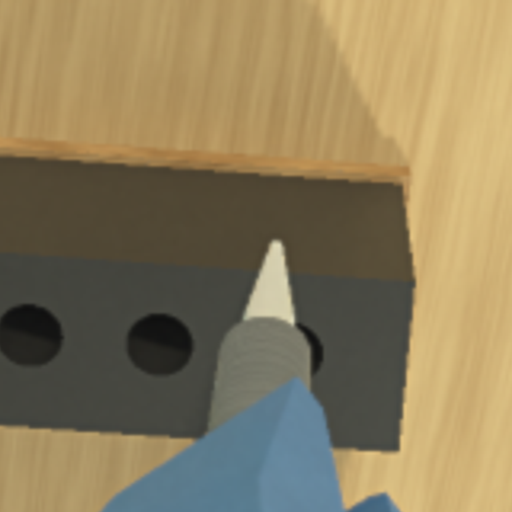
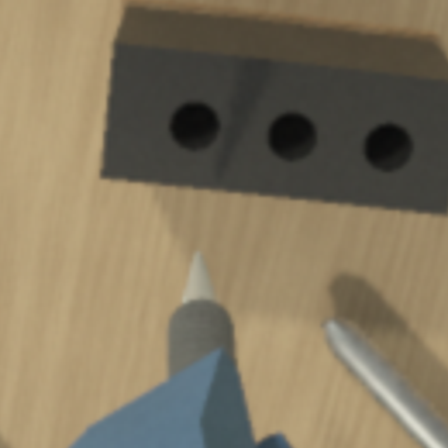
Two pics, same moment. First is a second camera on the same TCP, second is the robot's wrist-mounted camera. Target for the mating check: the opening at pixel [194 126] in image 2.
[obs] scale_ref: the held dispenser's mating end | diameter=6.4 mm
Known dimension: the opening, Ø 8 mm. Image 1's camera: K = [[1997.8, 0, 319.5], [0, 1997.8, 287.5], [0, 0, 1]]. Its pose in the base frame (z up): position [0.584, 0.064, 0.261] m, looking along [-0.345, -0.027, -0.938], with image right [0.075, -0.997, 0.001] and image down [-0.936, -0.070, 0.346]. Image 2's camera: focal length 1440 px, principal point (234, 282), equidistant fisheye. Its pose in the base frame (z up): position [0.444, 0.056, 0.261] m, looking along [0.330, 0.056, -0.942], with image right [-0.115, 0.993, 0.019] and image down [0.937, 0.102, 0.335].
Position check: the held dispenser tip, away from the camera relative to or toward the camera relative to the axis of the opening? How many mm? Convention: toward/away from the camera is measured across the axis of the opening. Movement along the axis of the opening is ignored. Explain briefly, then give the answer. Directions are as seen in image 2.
Image 2: tip at (198, 255), opening at (194, 126)
Image 1: tip at (276, 246), opening at (289, 353)
Let g be the gap along the axis, d the offset away from image 2's camera, and s the offset to the right in image 2
s ≈ 1.0 mm
In image 2 it looks 19.6 mm out along the axis: 0.23 g + 0.97 d - 0.01 s = 19.6
In image 1 it looks -11.6 mm out along the axis: 0.38 g - 0.93 d + 0.04 s = -11.6
Solving: g = 11.9 mm, d = 17.4 mm
So: away, 17.4 mm
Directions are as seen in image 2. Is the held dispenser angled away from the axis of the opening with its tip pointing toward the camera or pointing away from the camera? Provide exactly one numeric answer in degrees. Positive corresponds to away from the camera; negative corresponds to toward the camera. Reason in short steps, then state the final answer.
If it were straight, the held dispenser would be seen about 18° from end-on
It's seen about 18° from end-on
Its rear end leans 18 - 18 = 0°
So: 0
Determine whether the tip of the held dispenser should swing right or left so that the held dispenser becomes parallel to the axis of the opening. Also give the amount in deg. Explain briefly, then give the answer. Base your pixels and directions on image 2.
Tip at (198, 255)
30 mm back along its center line: (200, 326)
If it were straight, that would be at (197, 328)
The difference has a component of 3.3 px right
At about 7.59 px/mm, that's 3.3 / 7.59 = 0.4 mm
Its rear end leans asin(0.4 / 30) = 1° that way, so its tip points left
So: right, 1°
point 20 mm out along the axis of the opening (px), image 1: (287, 423)
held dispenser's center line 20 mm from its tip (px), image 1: (269, 314)
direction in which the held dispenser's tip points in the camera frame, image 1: [0.01, -0.36, 0.93]
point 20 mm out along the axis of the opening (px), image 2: (193, 158)
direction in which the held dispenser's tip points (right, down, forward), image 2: [-0.03, -0.33, 0.95]
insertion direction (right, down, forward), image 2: [-0.02, -0.33, 0.94]
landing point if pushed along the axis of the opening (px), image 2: (198, 232)
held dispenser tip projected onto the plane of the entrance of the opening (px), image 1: (278, 213)
